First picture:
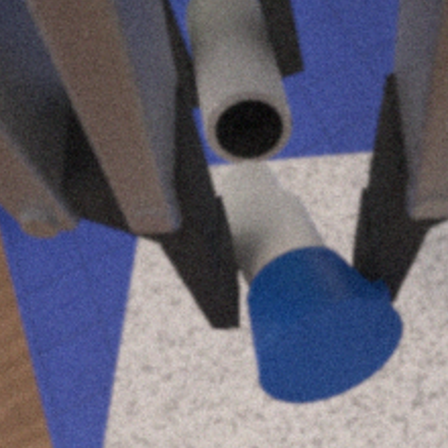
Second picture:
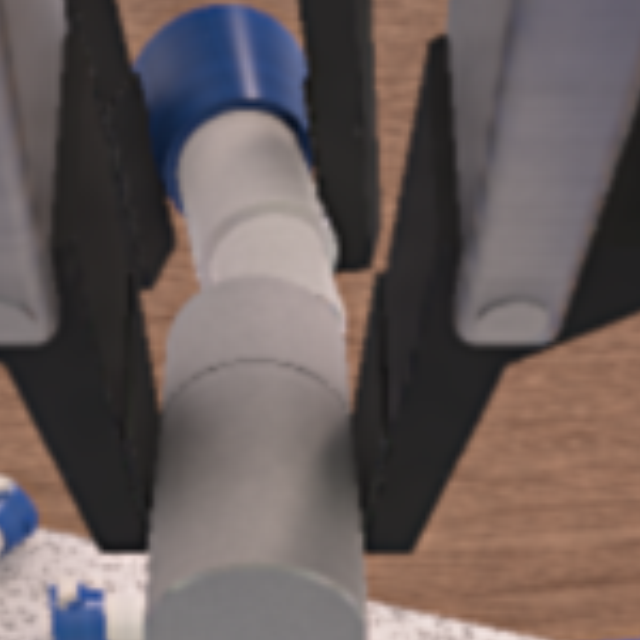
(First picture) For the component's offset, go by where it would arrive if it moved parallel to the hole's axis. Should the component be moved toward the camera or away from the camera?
toward the camera
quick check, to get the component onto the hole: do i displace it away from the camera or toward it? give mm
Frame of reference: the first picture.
toward the camera, 7 mm
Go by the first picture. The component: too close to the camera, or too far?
Too far
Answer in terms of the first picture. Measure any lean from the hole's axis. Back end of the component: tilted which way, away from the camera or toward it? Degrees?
Toward the camera, 8.9°
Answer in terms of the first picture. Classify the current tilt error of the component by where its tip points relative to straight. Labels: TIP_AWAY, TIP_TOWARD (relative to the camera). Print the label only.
TIP_AWAY
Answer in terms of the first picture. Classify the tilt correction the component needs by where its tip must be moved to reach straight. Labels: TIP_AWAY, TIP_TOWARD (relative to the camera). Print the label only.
TIP_TOWARD
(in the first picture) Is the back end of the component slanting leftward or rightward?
It slants rightward.
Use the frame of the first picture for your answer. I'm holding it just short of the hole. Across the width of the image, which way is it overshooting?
To the left.
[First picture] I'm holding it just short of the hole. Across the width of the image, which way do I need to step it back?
To the right.
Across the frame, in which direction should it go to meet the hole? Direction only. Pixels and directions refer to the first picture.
right
